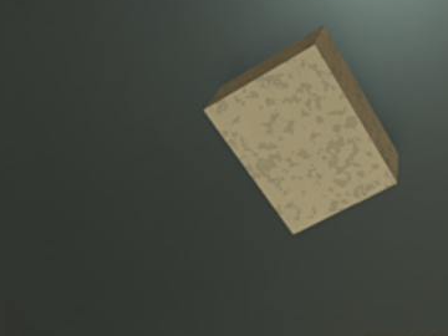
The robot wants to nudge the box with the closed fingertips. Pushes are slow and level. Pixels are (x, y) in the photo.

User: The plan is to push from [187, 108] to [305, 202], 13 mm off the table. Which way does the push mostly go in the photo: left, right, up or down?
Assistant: right

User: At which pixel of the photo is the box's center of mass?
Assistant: [308, 133]

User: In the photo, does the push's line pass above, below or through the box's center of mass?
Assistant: Below it

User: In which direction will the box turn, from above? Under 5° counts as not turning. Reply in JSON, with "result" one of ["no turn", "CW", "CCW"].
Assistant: {"result": "CCW"}
